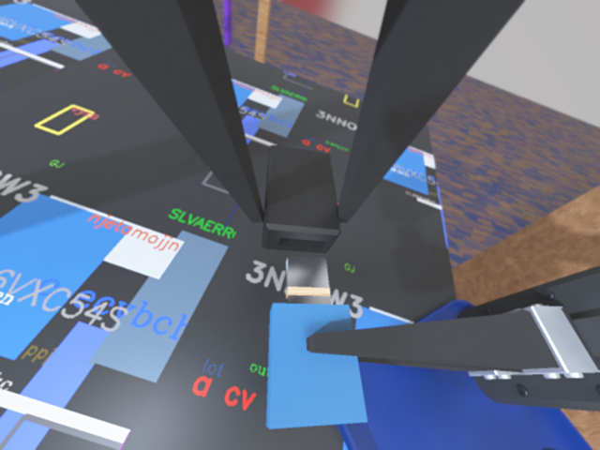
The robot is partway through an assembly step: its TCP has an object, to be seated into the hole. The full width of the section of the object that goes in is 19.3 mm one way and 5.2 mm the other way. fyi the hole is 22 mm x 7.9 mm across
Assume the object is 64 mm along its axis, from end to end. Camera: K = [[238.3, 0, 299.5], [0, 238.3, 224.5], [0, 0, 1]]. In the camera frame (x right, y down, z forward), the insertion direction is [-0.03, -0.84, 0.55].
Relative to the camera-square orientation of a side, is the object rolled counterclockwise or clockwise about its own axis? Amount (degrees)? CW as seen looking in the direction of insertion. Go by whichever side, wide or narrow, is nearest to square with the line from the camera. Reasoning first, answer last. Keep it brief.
Across its leading end, its midline runs from (287, 257) to (323, 259)
Square to the camera, that would run from (287, 260) to (324, 257)
So it's rolled about 14° clockwise
Answer: Clockwise, 14 deg
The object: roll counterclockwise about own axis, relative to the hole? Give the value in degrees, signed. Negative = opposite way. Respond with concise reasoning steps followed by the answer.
Across its leading end, its midline runs from (287, 257) to (323, 259)
Matched to the hole, that would run from (288, 257) to (323, 260)
So it's rolled about 1° counterclockwise
Answer: +1
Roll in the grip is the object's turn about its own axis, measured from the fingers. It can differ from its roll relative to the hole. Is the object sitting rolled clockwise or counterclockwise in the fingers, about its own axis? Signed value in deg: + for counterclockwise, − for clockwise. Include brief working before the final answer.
Across its leading end, its midline runs from (287, 257) to (323, 259)
Square in the fingers, that would run from (287, 257) to (323, 259)
So it's rolled about 0°
Answer: 0
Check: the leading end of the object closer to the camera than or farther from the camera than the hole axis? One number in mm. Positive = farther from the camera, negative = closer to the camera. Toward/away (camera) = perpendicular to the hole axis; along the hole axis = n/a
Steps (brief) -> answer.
Leading end at (305, 258), hole at (301, 243)
Gap along the axis ≈ 3.9 mm
Pushed straight in, it lands at (305, 252)
Its miss has a component of 8.6 px farther from the camera
Scale that way ≈ 0.93 px/mm
Offset = 8.6 / 0.93 = 9.2 mm
Answer: +9.2
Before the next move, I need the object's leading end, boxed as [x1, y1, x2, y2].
[287, 255, 324, 262]
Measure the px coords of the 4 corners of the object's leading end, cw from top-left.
(288, 255), (324, 257), (322, 262), (287, 260)
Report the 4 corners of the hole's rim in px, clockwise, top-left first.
(280, 237), (326, 241), (321, 249), (278, 245)
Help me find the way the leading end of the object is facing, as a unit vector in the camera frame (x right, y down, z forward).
[-0.04, -0.81, 0.59]
